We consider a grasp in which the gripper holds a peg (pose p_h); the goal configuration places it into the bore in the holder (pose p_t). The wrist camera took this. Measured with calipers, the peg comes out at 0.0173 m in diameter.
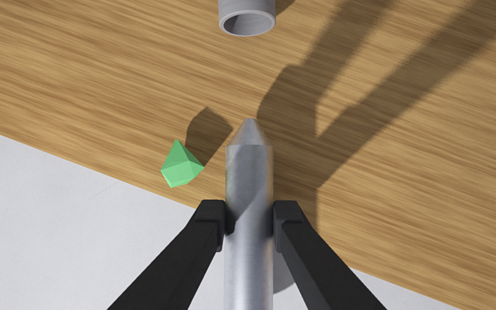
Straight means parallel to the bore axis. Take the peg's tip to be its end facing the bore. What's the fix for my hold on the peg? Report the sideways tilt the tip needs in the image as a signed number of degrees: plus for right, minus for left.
-3°
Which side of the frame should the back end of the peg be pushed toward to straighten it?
Right
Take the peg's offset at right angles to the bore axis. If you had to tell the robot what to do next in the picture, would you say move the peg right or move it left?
I'd say move it right.
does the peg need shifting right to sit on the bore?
yes
